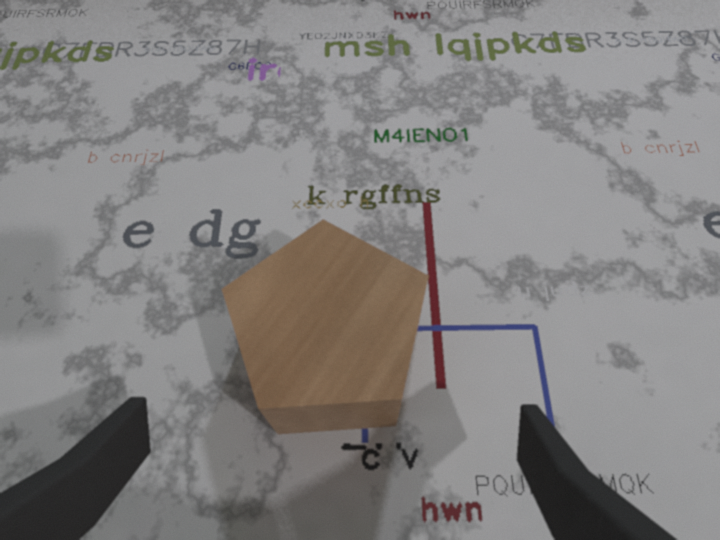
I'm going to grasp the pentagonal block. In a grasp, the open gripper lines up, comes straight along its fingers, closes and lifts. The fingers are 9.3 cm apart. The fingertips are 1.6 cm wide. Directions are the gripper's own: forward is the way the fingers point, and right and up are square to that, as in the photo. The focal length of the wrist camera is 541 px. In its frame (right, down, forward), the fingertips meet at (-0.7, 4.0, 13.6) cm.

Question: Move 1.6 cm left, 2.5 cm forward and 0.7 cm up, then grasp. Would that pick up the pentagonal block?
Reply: Yes.

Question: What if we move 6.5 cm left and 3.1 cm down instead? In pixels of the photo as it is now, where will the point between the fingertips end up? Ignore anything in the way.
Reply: (87, 531)

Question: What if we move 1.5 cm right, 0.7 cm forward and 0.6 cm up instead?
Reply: (392, 396)

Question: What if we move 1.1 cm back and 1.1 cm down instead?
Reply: (328, 494)

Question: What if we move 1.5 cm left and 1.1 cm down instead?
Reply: (274, 468)
